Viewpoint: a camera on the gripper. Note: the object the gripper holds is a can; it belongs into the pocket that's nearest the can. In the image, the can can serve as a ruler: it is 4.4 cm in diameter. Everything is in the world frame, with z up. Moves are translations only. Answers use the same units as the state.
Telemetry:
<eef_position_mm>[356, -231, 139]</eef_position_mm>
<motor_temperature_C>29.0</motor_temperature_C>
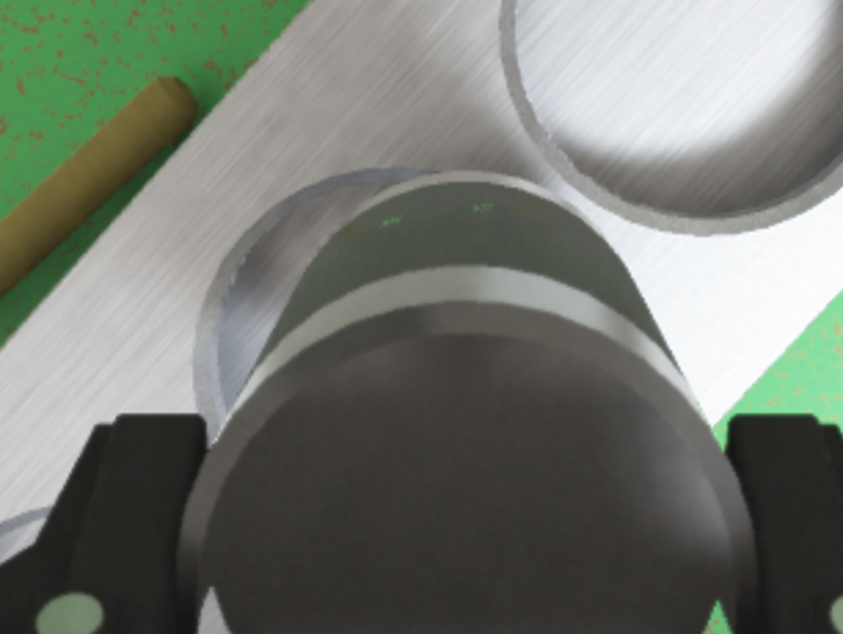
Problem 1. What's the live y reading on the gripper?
-231
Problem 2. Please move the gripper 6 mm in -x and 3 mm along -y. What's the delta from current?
[-6, -3, 0]
